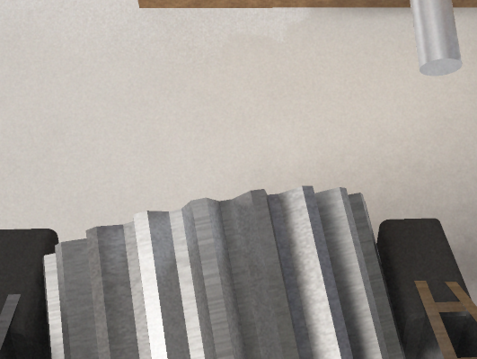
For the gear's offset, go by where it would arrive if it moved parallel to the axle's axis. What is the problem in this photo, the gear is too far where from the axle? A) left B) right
A

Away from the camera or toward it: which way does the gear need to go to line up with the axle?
toward

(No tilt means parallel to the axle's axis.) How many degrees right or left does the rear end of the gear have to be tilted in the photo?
9° left.

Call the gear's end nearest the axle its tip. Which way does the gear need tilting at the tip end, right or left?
Right

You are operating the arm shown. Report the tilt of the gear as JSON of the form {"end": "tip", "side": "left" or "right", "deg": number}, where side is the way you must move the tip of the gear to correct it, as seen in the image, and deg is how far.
{"end": "tip", "side": "right", "deg": 9}
